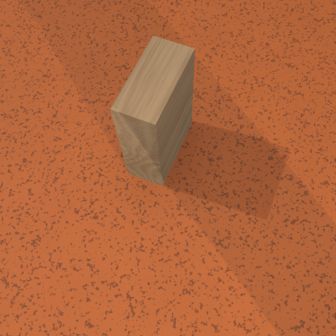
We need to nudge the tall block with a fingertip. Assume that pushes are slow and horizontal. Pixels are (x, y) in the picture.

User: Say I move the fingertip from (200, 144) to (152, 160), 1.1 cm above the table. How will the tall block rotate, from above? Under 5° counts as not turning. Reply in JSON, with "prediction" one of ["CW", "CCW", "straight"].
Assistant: {"prediction": "CW"}
